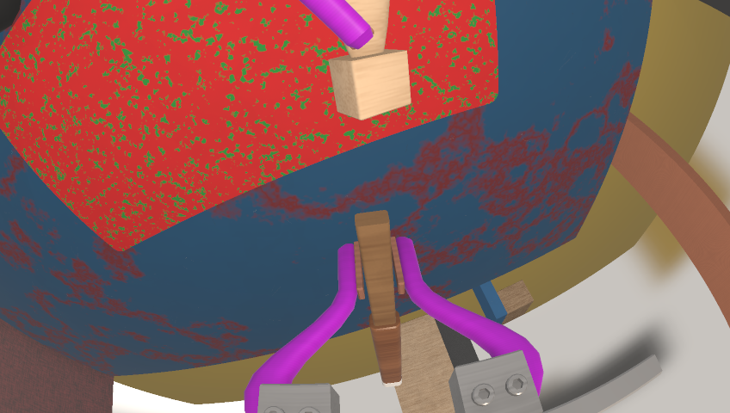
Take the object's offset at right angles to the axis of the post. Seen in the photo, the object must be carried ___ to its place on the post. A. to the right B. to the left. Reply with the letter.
B

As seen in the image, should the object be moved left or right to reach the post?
Left

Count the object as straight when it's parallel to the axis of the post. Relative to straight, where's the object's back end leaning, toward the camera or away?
It's leaning away from the camera.

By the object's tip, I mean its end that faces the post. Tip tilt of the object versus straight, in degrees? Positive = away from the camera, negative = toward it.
-2°

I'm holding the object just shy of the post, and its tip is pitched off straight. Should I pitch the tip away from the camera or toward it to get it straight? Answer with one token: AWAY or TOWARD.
AWAY

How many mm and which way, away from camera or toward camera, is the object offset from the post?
1.4 mm away from the camera.

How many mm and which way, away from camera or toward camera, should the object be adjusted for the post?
1.4 mm toward the camera.
